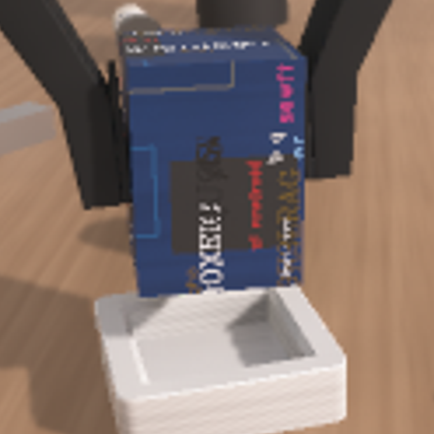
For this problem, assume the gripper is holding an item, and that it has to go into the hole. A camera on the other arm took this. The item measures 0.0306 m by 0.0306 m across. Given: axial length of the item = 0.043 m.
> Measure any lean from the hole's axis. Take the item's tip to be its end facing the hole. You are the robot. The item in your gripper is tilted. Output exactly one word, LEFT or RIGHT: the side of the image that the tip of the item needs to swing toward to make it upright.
RIGHT
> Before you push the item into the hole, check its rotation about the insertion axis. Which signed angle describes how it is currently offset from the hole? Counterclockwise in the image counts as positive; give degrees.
-4°
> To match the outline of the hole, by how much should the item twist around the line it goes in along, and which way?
Anticlockwise, 4°.
